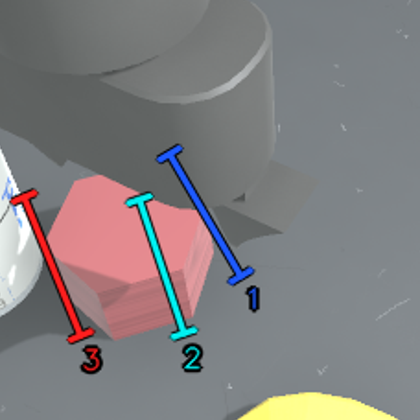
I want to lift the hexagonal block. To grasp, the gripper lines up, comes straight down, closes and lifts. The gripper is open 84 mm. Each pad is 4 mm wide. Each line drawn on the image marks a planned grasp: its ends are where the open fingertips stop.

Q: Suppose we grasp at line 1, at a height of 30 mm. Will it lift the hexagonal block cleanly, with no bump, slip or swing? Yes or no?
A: No
